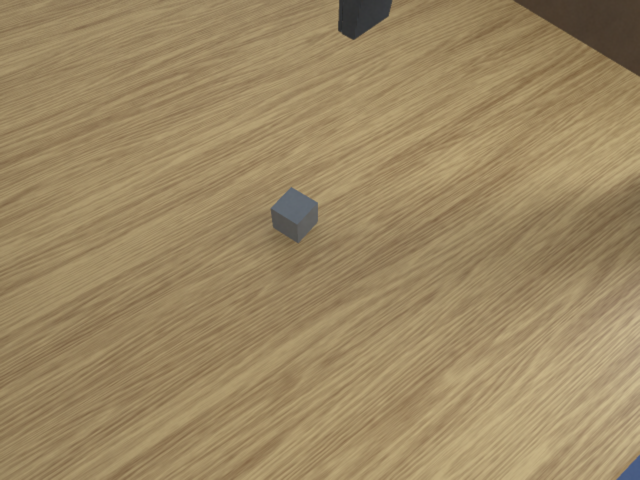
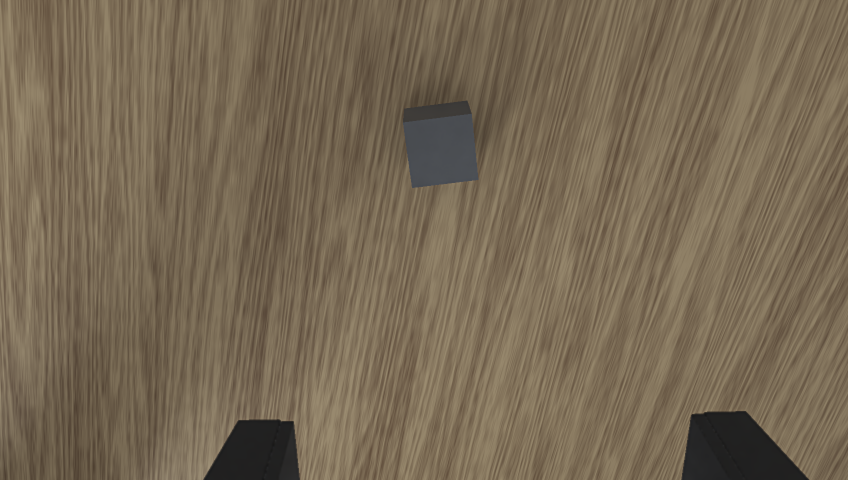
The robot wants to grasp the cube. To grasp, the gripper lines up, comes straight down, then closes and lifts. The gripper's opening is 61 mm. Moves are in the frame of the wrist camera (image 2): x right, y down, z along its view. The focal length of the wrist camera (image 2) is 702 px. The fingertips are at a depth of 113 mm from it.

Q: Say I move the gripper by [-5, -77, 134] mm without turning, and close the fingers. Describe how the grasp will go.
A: It's held firmly, and lifts cleanly.

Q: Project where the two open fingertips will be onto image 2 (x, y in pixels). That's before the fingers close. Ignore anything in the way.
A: [352, 130] and [526, 127]
